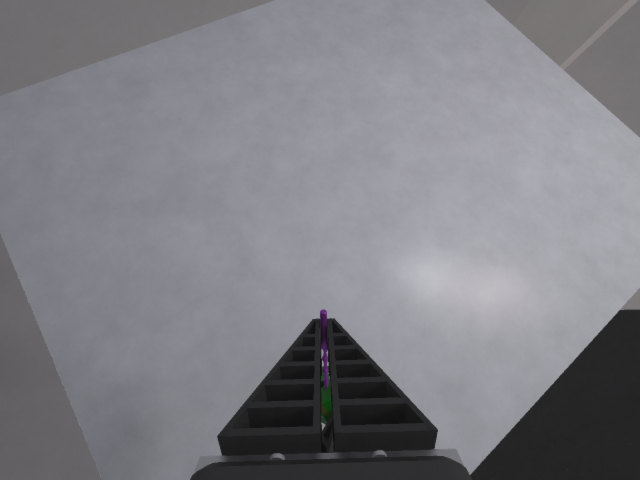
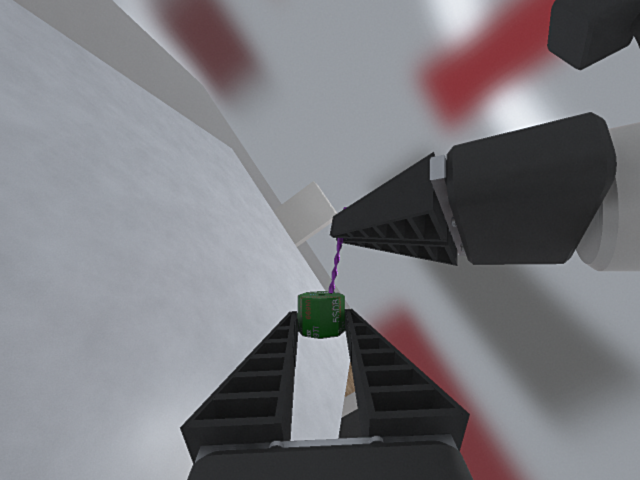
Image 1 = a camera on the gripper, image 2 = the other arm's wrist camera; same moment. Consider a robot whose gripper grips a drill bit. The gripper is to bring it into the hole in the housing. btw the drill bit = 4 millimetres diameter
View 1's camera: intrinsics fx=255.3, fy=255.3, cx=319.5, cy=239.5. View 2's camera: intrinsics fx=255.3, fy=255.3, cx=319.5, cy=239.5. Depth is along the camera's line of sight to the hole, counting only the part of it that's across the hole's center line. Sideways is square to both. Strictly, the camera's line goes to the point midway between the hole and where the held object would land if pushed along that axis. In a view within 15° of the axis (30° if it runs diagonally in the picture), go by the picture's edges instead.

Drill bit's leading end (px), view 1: [325, 387]
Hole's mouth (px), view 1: [320, 384]
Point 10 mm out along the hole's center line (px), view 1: [314, 375]
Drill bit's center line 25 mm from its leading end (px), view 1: [324, 360]
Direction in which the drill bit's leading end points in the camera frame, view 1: [0.03, 0.93, 0.37]
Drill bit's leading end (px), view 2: [330, 293]
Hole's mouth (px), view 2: [321, 294]
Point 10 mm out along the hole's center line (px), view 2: [321, 279]
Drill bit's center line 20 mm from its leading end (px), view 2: [336, 264]
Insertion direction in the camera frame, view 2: [0.01, 1.00, -0.04]
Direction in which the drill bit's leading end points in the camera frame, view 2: [-0.19, 0.92, -0.35]
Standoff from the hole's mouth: 0.6 mm
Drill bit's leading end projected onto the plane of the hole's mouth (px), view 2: [330, 294]
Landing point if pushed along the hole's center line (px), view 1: [326, 388]
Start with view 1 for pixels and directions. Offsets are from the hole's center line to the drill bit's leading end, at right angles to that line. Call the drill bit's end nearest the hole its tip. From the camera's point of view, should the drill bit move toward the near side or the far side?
Toward the far side.
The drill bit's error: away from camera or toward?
Toward the camera.
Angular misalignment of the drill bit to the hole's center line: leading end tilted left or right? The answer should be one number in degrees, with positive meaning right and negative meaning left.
-20
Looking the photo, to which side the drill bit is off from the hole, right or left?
Right
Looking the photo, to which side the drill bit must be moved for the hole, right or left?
Left
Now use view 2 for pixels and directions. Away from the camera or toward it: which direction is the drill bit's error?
Away from the camera.
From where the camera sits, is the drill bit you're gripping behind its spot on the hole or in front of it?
Behind
